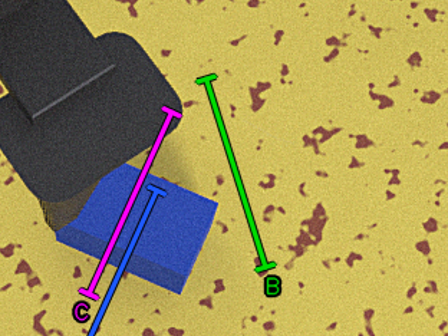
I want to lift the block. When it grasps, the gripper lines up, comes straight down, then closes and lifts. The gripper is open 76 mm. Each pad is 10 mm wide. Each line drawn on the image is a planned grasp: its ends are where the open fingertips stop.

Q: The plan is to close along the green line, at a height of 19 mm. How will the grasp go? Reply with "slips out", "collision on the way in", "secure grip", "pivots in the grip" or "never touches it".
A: never touches it
